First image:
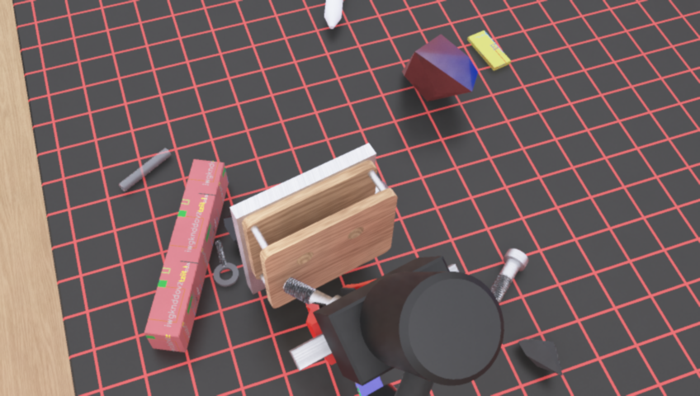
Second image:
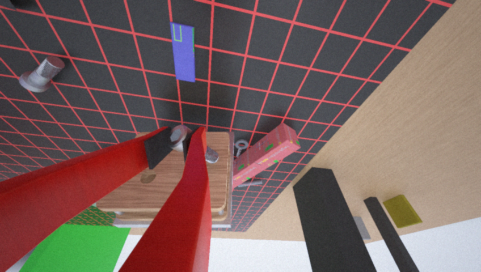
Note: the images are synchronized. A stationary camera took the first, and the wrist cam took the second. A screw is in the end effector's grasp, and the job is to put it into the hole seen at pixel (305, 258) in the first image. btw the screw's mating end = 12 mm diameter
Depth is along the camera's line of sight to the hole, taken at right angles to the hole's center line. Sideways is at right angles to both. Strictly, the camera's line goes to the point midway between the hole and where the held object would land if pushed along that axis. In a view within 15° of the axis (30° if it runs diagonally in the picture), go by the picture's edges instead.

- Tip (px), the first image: (288, 284)
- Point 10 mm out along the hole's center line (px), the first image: (312, 269)
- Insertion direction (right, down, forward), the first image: [-0.50, -0.74, 0.45]
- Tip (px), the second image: (213, 157)
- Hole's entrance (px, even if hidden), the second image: (193, 176)
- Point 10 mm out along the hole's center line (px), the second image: (191, 171)
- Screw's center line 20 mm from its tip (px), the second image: (200, 149)
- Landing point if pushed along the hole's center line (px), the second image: (214, 160)
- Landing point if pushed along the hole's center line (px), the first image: (285, 280)
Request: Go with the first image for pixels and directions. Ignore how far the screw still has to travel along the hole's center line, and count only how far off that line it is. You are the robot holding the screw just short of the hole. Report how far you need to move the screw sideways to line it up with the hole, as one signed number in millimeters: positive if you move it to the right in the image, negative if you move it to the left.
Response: +19.4 mm
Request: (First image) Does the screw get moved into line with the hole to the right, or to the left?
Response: right
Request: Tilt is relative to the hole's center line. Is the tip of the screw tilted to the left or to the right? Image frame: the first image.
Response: The tip is tilted to the left.
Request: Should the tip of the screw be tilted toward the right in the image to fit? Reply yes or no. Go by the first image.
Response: yes
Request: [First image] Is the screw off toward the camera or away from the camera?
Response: away from the camera
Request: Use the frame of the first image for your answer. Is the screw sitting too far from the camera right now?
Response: Yes
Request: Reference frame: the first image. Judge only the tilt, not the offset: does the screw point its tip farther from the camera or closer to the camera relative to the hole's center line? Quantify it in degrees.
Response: 7° farther
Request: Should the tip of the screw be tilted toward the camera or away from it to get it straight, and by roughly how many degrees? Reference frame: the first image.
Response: Toward the camera, 7°
